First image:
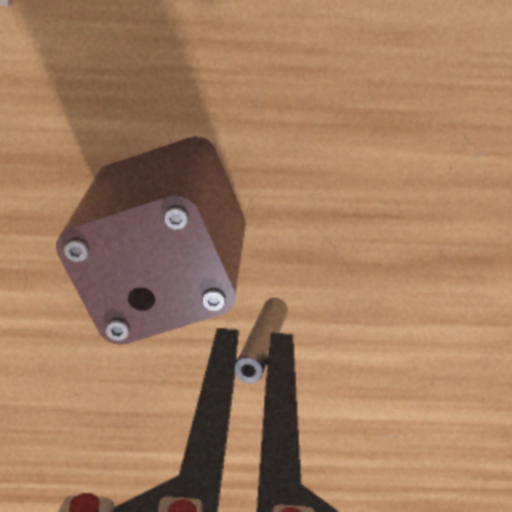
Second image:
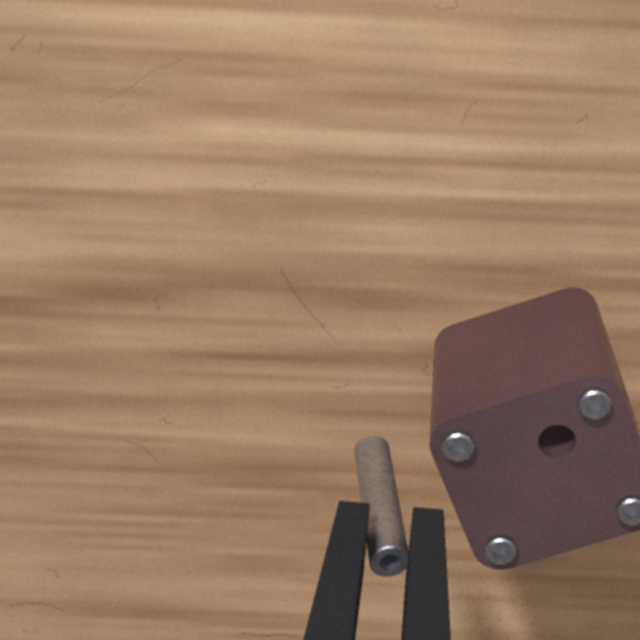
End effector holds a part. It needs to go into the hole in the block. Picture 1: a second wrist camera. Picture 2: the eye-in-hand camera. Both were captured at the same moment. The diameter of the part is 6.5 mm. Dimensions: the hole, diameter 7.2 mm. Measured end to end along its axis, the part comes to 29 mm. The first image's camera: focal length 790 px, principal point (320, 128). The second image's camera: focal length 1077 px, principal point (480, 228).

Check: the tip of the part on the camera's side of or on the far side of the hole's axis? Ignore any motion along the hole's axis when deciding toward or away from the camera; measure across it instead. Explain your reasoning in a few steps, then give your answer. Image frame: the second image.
The second image: tip at (371, 450), hole at (557, 441)
The first image: tip at (275, 309), hole at (141, 299)
Let g be the gap along the axis, d the offset away from the second image's camera, and s the offset to the right in the second image
s ≈ -34.4 mm
In the second image it looks -3.4 mm out along the axis: 0.53 g + 0.84 d + 0.13 s = -3.4
In the first image it looks -7.2 mm out along the axis: 0.57 g - 0.77 d + 0.3 s = -7.2
Solving: g = 3.9 mm, d = -1.2 mm
So: camera's side
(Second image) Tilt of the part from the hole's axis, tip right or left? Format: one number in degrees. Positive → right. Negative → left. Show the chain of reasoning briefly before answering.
Tip at (371, 450)
20 mm back along its center line: (383, 524)
If it were straight, that would be at (362, 515)
The difference has a component of 20.4 px right
At about 6.01 px/mm, that's 20.4 / 6.01 = 3.4 mm
Its back end leans asin(3.4 / 20) = 10° that way, so its tip points left
So: -10
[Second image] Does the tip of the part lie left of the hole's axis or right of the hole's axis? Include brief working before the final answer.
Tip at (371, 450), hole at (557, 441)
Gap along the axis ≈ 3.8 mm
Pushed straight in, it lands at (373, 438)
Its miss has a component of 183.8 px left
Scale that way ≈ 5.34 px/mm
Offset = 183.8 / 5.34 = 34.4 mm
So: left
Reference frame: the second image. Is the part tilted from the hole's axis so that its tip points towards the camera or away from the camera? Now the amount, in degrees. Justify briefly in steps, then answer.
Tip at (371, 450)
20 mm back along its center line: (383, 524)
If it were straight, that would be at (362, 515)
The difference has a component of 11.0 px away from the camera
At about 5.06 px/mm, that's 11.0 / 5.06 = 2.2 mm
Its back end leans asin(2.2 / 20) = 6° that way, so its tip points towards the camera
So: towards, 6°
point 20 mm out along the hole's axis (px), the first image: (124, 346)
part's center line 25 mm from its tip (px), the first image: (252, 361)
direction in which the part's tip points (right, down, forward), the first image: [0.15, -0.24, 0.96]
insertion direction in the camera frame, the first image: [-0.02, -0.35, 0.94]
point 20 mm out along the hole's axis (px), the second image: (567, 504)
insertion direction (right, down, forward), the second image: [-0.02, -0.35, 0.94]
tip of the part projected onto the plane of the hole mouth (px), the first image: (276, 300)
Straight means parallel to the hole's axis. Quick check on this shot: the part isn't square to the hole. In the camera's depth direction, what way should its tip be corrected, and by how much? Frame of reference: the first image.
Toward the camera, 4°
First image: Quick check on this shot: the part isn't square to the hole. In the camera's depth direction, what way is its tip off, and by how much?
Away from the camera, 4°
